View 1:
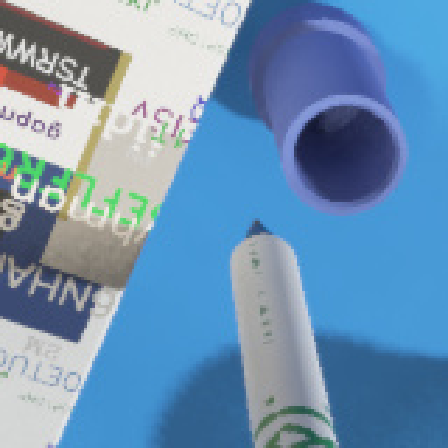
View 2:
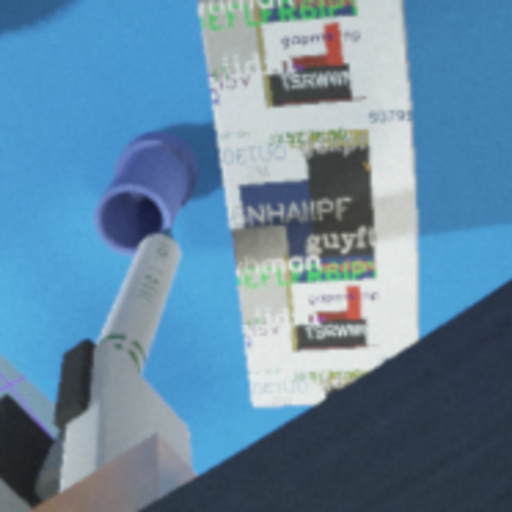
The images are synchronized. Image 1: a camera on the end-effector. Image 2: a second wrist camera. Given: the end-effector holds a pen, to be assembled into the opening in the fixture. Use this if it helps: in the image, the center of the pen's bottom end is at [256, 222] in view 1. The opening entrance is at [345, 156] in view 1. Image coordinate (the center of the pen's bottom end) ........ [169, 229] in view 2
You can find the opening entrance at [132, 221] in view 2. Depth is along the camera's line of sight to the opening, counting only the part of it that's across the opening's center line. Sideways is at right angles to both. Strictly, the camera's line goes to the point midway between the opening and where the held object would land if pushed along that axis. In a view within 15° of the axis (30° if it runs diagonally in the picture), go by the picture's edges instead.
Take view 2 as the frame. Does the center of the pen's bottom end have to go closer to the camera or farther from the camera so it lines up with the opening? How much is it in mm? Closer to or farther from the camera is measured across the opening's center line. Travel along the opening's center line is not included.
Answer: 13.5 mm farther

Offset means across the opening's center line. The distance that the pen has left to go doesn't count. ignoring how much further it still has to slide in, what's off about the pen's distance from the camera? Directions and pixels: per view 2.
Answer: it's too close

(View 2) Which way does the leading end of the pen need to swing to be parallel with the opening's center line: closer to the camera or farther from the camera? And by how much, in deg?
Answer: 0 deg
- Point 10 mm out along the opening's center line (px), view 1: [354, 181]
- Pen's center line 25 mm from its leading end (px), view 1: [270, 305]
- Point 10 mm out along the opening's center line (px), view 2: [124, 236]
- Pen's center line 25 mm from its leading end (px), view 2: [150, 277]
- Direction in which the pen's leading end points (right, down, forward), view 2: [0.18, -0.51, 0.84]
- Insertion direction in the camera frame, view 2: [0.18, -0.52, 0.84]
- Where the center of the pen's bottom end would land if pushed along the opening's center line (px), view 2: [184, 192]
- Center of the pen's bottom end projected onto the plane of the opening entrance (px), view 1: [243, 157]
